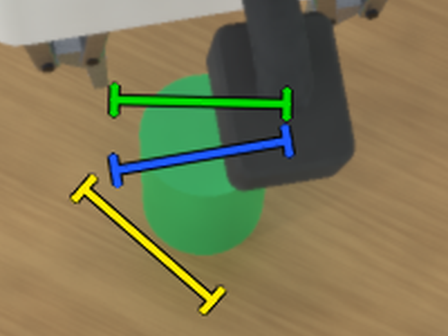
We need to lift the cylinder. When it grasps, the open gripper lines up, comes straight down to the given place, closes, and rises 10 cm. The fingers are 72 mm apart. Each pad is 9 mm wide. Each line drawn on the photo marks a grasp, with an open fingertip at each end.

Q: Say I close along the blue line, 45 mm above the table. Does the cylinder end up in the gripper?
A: Yes
